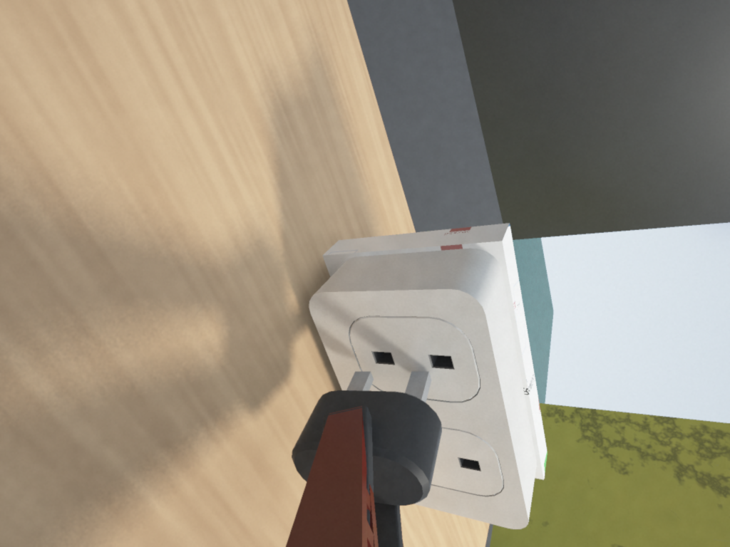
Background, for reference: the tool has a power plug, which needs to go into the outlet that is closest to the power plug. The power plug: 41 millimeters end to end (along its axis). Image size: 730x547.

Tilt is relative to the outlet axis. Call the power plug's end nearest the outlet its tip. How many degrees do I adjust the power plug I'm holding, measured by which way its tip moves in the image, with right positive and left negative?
7°
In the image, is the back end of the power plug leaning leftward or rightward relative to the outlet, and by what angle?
Rightward, 7°
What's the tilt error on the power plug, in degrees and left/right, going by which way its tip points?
7° left
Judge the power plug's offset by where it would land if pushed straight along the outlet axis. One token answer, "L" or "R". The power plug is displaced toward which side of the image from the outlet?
L
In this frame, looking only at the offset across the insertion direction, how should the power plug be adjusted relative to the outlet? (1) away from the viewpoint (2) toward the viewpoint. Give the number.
2
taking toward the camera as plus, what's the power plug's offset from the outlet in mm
-10 mm
